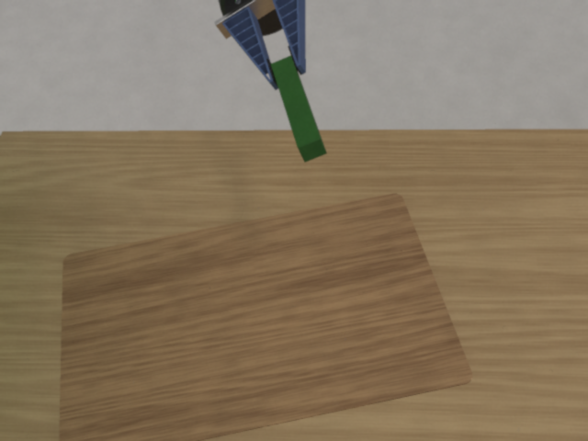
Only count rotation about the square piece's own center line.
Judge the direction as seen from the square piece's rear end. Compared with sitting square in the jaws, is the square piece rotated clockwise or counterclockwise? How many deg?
Counterclockwise, 10°

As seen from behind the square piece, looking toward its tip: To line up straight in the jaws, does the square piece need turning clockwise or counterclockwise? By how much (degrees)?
Clockwise, 10°

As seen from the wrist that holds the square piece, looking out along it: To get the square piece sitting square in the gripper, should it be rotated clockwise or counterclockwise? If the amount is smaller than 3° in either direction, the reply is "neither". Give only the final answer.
Clockwise
